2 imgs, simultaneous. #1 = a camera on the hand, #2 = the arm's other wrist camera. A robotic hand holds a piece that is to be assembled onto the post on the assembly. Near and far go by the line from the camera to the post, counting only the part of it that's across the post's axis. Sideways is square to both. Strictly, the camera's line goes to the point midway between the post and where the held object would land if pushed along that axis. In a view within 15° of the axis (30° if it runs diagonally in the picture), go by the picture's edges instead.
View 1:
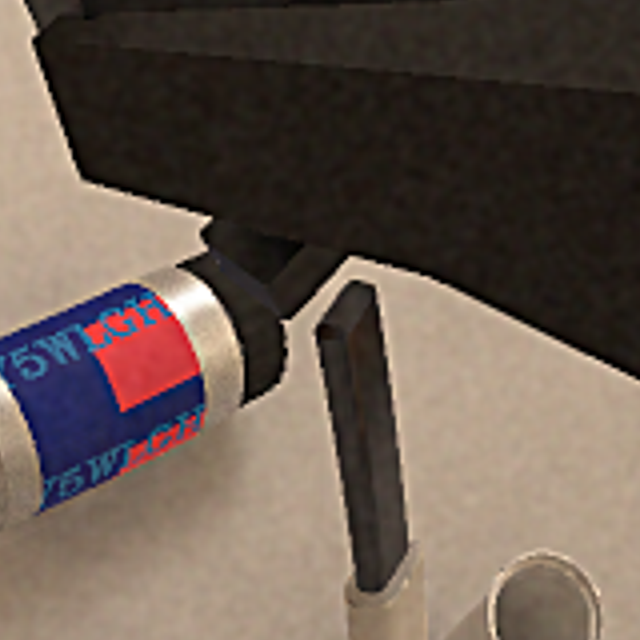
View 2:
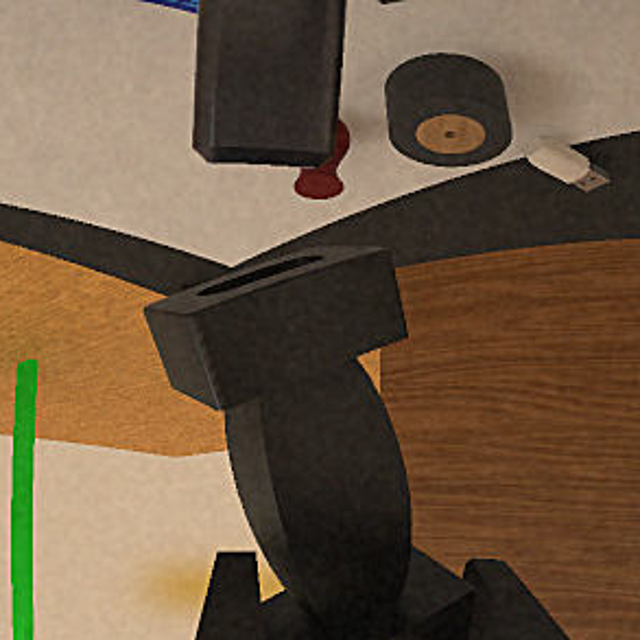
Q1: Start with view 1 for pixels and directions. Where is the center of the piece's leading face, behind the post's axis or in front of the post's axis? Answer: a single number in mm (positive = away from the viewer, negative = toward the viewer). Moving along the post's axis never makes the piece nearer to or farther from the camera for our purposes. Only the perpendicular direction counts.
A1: +1.4

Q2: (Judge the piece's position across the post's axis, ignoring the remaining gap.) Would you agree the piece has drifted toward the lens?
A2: No

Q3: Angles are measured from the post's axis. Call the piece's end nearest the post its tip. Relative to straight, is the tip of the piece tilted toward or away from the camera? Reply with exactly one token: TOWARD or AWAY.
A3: AWAY

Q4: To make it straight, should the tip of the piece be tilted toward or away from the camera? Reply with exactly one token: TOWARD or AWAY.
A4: TOWARD

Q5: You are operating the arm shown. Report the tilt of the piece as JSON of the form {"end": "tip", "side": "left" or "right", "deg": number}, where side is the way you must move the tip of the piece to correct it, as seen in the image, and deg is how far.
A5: {"end": "tip", "side": "left", "deg": 10}

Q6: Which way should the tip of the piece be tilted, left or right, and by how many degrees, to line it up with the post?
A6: Left, 10 degrees

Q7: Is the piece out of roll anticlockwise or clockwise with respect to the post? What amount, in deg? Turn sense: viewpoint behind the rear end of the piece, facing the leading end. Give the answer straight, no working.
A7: clockwise, 23°

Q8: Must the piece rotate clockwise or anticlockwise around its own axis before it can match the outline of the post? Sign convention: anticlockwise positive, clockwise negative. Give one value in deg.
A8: +23

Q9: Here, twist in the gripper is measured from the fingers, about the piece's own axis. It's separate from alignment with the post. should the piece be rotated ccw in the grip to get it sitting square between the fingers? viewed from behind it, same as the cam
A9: yes

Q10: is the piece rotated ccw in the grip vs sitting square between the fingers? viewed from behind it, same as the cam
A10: no
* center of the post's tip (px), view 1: [344, 302]
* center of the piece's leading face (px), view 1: [308, 239]
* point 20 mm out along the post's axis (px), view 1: [320, 184]
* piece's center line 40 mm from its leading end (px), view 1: [195, 44]
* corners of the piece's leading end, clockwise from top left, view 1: [324, 161], [397, 204], [289, 324], [221, 272]
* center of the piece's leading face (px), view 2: [261, 273]
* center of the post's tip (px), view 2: [263, 165]
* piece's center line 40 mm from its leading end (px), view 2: [347, 589]
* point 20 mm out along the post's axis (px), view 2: [252, 368]
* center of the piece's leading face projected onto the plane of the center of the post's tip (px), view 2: [267, 166]
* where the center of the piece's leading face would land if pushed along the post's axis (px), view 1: [321, 301]

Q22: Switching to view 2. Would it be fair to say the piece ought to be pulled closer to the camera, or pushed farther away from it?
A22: pulled

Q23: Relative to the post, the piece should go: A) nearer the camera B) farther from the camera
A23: A

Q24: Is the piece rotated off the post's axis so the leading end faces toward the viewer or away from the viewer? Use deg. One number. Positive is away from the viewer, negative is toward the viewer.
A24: -1
